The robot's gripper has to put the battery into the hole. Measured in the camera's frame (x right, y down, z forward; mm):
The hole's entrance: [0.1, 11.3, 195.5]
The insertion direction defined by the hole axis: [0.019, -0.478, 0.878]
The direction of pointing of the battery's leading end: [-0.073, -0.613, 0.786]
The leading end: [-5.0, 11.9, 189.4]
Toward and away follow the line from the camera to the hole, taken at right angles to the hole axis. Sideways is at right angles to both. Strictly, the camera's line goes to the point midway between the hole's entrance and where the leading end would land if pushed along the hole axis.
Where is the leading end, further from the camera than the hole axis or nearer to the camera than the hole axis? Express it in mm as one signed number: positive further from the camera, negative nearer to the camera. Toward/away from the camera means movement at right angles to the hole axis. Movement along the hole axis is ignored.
-2.1
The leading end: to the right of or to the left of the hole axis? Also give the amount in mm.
Left, 5.1 mm
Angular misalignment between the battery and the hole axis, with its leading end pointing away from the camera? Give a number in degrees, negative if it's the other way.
-9
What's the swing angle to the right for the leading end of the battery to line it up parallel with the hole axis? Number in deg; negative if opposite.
6
